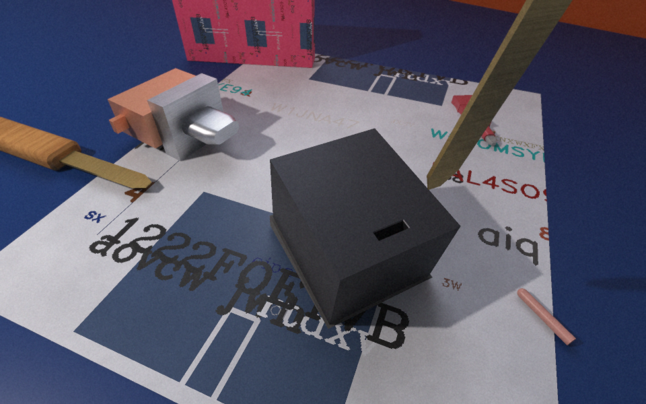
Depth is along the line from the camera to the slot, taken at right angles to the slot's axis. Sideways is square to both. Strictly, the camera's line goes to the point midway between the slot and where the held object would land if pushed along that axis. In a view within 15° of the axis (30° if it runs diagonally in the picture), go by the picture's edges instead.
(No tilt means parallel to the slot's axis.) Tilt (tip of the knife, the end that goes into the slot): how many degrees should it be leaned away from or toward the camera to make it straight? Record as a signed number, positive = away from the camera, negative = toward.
-3°
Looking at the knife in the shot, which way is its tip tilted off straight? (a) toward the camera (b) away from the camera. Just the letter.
b
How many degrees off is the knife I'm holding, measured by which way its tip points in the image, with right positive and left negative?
-4°
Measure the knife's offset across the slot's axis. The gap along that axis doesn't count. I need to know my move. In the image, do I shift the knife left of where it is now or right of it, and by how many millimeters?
Left of it, 8.1 mm
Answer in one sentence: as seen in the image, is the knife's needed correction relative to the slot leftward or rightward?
Its needed correction is leftward.
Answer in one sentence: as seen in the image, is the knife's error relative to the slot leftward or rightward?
Its error is rightward.
